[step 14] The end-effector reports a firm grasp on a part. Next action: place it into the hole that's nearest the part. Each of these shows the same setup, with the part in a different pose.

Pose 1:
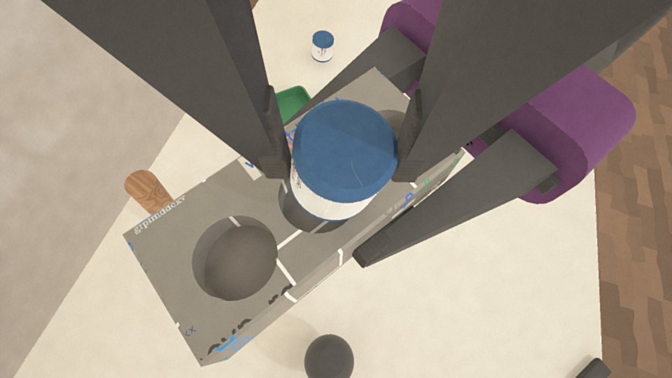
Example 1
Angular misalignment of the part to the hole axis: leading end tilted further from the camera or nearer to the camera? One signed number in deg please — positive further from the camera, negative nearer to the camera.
6

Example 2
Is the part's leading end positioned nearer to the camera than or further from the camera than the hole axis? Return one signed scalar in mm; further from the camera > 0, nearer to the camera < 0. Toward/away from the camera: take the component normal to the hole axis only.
-0.6

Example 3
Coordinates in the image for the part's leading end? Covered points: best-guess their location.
(331, 182)

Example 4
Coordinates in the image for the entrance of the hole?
(318, 194)

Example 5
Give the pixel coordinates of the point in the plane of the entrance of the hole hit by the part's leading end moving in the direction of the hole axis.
(331, 194)

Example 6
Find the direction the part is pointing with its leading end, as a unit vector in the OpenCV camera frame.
[-0.15, 0.29, 0.94]

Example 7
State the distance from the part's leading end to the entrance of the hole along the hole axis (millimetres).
12.4

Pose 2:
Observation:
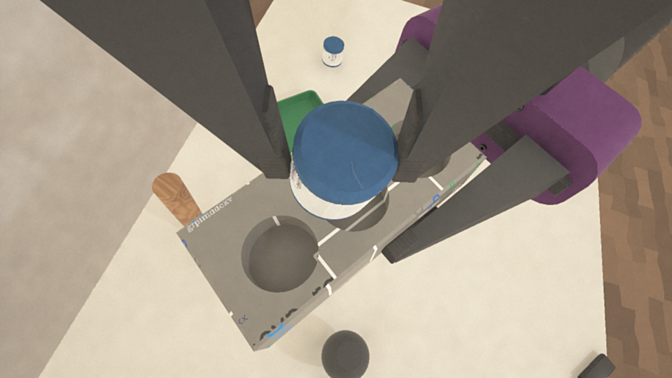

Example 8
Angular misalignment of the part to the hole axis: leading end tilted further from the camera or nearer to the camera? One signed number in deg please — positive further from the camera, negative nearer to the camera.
7

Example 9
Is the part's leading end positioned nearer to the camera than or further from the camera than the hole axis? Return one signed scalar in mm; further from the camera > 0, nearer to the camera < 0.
-4.0

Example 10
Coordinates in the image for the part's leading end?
(330, 180)

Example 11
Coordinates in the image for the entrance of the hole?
(353, 196)

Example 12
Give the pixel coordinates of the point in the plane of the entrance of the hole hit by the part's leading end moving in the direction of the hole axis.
(331, 204)

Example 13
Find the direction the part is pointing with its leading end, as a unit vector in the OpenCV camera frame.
[-0.16, 0.26, 0.95]

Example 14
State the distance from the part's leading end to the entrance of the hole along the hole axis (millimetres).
24.6
